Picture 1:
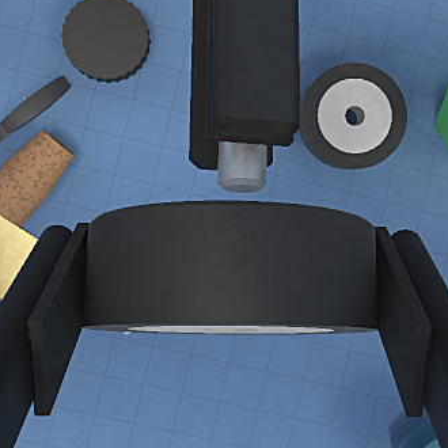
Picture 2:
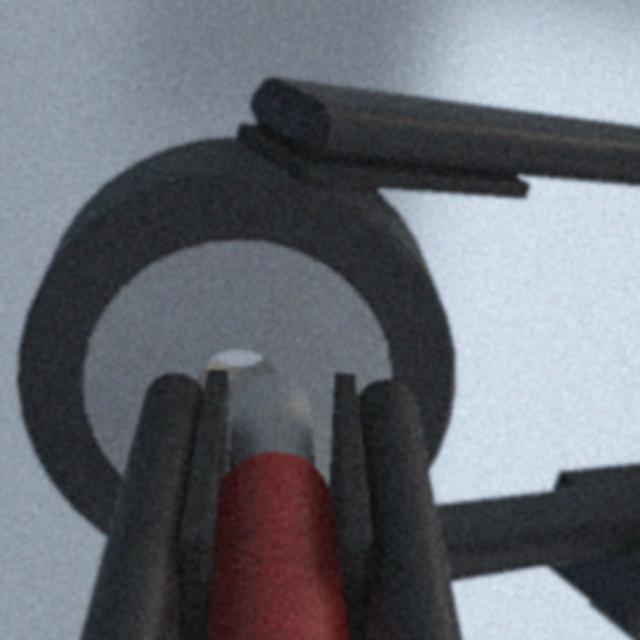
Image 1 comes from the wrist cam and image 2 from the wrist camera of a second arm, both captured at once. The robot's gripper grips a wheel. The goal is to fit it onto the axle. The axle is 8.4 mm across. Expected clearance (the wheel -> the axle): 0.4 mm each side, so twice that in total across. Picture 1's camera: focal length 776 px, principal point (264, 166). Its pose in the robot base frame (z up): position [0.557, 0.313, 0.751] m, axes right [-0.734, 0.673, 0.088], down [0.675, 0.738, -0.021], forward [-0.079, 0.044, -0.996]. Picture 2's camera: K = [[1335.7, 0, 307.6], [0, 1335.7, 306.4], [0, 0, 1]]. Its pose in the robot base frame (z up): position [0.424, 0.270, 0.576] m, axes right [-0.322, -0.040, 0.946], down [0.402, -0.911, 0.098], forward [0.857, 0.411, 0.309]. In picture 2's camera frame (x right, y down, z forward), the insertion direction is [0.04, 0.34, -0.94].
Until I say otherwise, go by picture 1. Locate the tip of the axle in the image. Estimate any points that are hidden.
(241, 188)

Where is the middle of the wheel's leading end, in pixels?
(233, 227)

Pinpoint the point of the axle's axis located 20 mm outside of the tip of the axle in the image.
(240, 306)

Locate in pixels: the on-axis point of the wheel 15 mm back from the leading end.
(231, 314)

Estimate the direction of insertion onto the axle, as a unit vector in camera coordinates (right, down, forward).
[0.01, -0.97, 0.24]

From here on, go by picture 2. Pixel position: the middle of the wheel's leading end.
(238, 388)

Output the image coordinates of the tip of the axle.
(270, 406)

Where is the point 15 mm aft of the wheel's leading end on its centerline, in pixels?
(239, 339)

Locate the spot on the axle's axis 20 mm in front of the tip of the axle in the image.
(268, 337)

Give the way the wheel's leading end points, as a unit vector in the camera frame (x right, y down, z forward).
[0.04, 0.34, -0.94]

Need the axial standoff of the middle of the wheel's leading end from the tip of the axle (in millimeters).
6.2 mm

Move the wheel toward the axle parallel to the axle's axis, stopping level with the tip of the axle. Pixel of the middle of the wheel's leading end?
(237, 411)

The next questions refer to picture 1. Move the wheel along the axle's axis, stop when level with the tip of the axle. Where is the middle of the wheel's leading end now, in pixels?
(233, 192)

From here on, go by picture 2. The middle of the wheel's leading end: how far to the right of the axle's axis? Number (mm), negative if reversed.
-3.5

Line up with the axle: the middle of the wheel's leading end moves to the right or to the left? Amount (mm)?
right, 3.5 mm

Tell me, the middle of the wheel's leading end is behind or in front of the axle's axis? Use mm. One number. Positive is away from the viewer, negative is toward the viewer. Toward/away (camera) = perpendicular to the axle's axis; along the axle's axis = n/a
0.6

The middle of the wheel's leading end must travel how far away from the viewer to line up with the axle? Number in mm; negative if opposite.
-0.6

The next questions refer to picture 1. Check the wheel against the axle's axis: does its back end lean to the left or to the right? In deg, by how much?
0.0°

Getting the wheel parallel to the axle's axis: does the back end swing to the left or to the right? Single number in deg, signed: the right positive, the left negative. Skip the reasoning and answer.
0.0

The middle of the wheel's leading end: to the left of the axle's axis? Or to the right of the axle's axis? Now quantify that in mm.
left, 1.4 mm

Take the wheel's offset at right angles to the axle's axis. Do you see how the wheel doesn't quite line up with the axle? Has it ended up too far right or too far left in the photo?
It's ended up too far left.

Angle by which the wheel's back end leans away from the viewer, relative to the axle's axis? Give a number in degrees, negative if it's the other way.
0.0
